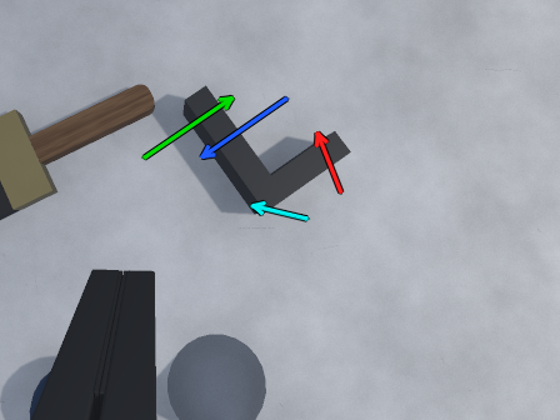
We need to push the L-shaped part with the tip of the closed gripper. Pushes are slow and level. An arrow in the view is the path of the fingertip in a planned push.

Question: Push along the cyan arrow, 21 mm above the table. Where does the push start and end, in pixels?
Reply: From (306, 218) to (253, 205)

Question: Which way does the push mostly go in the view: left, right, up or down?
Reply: left

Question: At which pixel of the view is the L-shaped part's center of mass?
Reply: (256, 158)

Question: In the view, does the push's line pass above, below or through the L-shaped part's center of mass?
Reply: Below it

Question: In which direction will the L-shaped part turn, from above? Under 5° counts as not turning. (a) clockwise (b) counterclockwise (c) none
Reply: a
